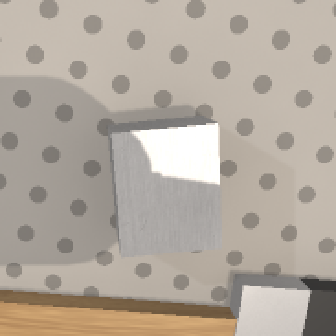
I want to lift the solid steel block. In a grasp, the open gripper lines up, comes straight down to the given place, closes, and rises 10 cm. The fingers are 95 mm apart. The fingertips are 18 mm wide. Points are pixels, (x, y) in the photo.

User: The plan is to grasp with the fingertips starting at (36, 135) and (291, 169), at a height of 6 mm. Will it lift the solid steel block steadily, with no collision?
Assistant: Yes
